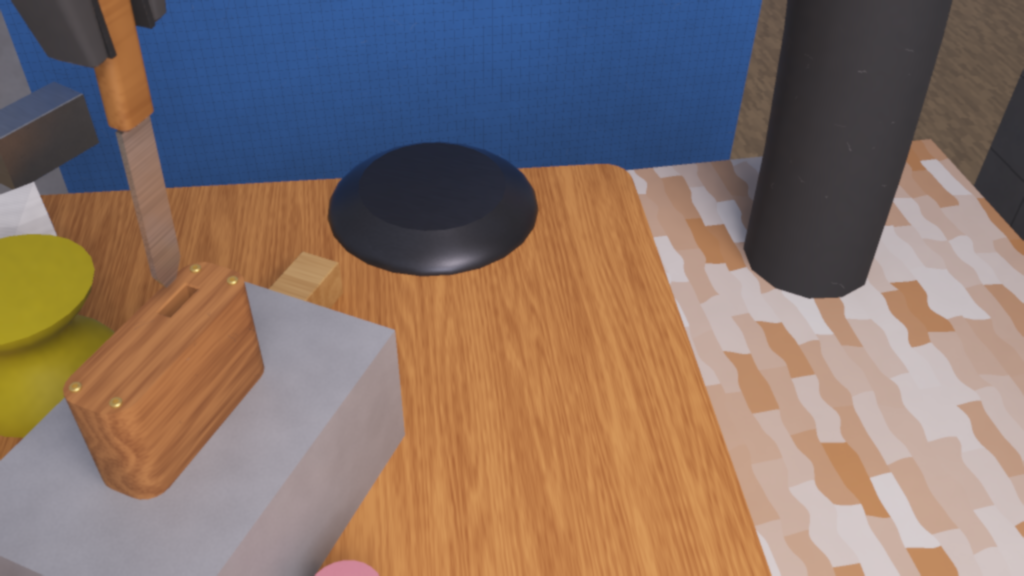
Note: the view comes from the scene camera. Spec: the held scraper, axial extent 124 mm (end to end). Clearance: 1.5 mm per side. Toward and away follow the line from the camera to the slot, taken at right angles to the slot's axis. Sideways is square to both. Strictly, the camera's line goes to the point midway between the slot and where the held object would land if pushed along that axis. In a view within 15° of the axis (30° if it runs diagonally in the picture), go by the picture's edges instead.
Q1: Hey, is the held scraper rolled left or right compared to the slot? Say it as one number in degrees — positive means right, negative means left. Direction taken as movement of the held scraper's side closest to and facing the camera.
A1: 1

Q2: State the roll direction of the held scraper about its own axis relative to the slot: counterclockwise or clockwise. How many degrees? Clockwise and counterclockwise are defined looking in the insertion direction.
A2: counterclockwise, 1°

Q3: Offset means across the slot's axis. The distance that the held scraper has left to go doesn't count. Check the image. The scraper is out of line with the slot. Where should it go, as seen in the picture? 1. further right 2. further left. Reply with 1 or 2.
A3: 1

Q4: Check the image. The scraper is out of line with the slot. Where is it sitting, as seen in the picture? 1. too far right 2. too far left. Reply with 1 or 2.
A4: 2

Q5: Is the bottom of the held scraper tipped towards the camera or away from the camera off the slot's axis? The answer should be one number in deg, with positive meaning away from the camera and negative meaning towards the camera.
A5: 2

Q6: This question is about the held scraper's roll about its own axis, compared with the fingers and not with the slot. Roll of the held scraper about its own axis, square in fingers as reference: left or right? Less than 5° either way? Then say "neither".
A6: neither

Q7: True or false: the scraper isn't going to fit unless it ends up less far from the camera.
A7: True

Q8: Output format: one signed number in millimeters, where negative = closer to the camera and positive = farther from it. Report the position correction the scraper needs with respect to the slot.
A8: -1.2

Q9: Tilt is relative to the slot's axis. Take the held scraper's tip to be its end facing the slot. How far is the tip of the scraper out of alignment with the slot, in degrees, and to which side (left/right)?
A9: 3 degrees, left

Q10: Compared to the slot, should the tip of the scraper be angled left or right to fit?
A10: Right.

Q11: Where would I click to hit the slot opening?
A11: (177, 299)

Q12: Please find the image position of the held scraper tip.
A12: (170, 282)

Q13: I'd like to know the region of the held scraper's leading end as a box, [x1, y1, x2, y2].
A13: [164, 277, 176, 287]

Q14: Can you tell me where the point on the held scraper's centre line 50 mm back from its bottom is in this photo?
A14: (143, 170)

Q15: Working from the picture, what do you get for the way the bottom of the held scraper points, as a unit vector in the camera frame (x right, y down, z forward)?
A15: [-0.07, 0.72, 0.69]

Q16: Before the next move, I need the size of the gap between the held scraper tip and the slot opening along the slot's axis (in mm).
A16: 7.6 mm

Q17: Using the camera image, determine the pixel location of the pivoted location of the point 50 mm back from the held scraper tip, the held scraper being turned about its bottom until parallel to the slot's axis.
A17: (135, 168)

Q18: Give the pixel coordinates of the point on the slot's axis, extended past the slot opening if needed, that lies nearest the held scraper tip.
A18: (173, 284)

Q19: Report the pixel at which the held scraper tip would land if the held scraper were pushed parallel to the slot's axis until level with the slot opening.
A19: (175, 298)

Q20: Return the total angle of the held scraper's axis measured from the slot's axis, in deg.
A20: 4°
